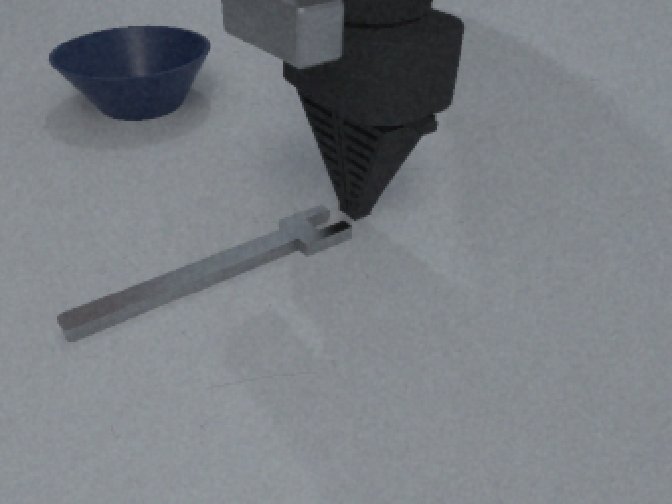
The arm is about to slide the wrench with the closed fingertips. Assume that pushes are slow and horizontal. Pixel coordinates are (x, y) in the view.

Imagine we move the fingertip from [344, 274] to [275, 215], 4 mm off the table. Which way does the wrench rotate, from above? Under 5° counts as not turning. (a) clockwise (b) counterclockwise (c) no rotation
b
